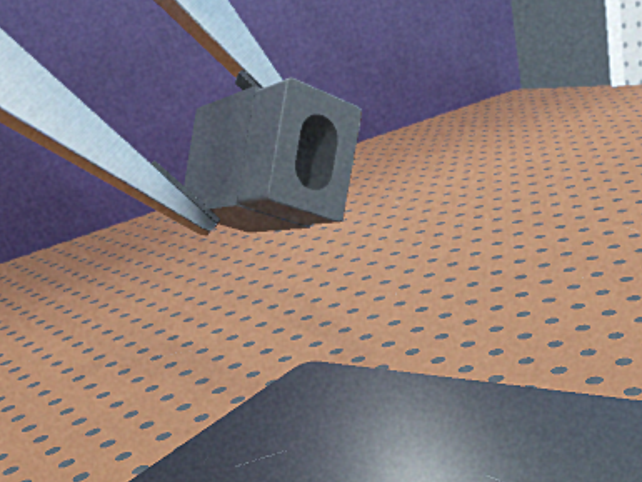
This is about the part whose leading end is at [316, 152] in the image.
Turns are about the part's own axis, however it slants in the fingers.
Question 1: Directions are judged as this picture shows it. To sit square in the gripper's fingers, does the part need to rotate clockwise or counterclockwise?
Clockwise
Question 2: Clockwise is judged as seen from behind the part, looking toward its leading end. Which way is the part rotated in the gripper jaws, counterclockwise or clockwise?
Clockwise
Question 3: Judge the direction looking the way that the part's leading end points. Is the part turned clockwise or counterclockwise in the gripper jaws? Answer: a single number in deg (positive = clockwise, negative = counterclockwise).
+32
